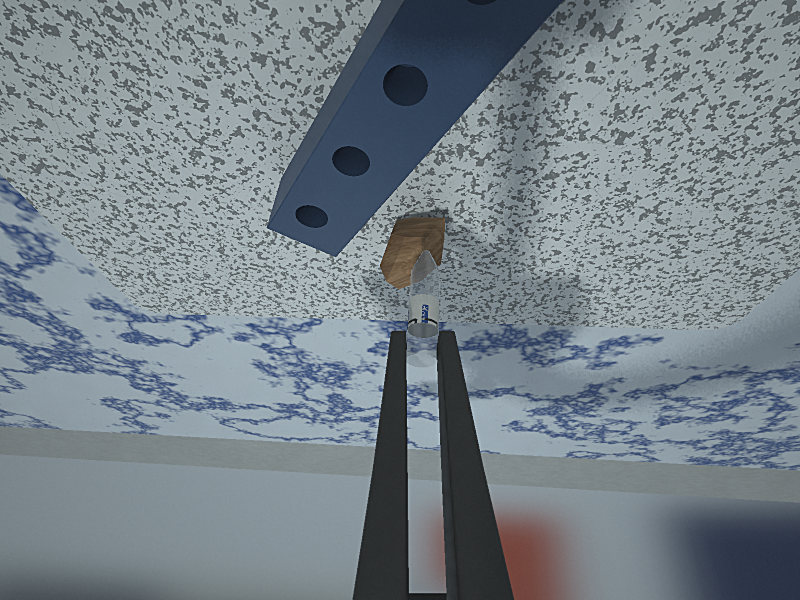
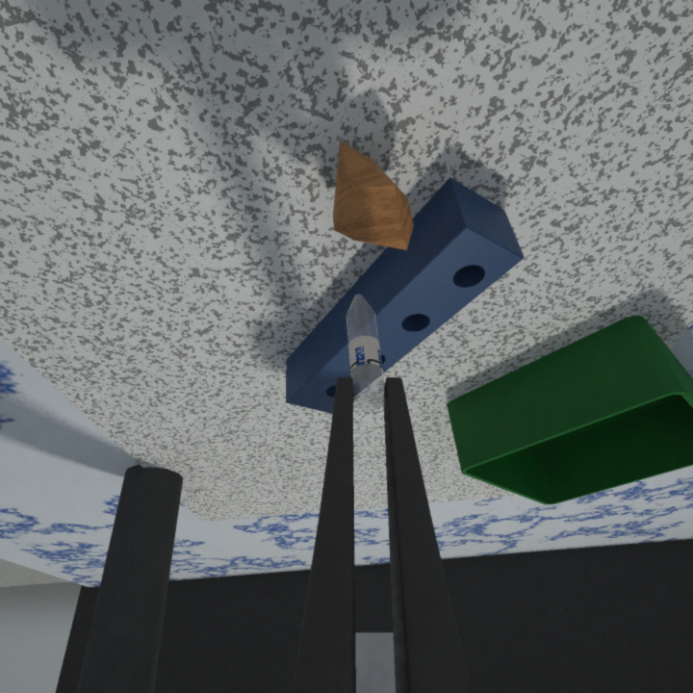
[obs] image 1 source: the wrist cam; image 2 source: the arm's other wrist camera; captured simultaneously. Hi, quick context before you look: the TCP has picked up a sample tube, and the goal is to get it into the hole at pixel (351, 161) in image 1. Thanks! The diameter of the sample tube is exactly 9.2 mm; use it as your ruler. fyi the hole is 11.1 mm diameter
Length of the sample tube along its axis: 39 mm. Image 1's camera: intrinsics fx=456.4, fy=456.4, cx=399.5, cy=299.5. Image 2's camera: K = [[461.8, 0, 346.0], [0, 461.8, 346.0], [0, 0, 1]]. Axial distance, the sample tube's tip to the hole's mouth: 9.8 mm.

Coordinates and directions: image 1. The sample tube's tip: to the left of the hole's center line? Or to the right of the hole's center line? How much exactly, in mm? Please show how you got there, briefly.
Tip at (426, 252), hole at (351, 161)
Gap along the axis ≈ 9.8 mm
Pushed straight in, it lands at (427, 229)
Its miss has a component of 82.3 px right
Scale that way ≈ 3.16 px/mm
Offset = 82.3 / 3.16 = 26.0 mm
Answer: right, 26.0 mm
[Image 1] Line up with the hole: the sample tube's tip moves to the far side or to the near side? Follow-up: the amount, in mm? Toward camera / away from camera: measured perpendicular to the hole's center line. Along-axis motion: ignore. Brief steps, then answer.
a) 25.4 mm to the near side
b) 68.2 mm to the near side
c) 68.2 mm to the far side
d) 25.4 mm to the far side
Image 1: tip at (426, 252), hole at (351, 161)
Image 2: tip at (358, 296), hole at (415, 323)
Let g be the gap along the axis, d the offset away from image 1's camera, and s the offset to the right in image 1
s ≈ 26.0 mm
In image 1 it looks 22.8 mm out along the axis: 0.66 g + 0.74 d - 0.1 s = 22.8
In image 2 it looks -12.1 mm out along the axis: 0.79 g - 0.58 d - 0.2 s = -12.1
Solving: g = 10.0 mm, d = 25.4 mm
Answer: a
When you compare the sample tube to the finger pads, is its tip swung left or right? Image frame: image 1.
right
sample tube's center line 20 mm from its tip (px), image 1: (423, 303)
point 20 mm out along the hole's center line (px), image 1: (341, 212)
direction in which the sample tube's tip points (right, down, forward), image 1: [0.07, -0.84, 0.54]
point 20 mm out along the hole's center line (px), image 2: (424, 365)
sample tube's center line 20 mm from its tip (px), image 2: (364, 346)
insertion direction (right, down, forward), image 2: [-0.07, -0.81, 0.59]
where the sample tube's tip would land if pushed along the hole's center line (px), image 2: (356, 274)
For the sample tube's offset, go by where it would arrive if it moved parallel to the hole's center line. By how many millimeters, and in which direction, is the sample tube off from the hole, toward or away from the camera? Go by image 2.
31.6 mm toward the camera
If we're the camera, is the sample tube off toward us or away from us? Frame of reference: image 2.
toward us
